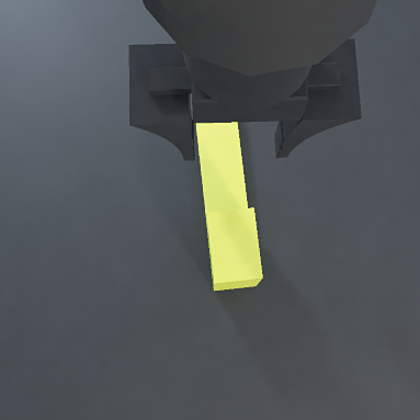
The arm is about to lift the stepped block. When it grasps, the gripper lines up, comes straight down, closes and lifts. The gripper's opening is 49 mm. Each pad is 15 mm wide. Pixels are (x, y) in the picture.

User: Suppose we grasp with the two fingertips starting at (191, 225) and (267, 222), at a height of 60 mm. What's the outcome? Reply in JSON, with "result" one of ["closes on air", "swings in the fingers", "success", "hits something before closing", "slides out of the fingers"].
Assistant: {"result": "success"}
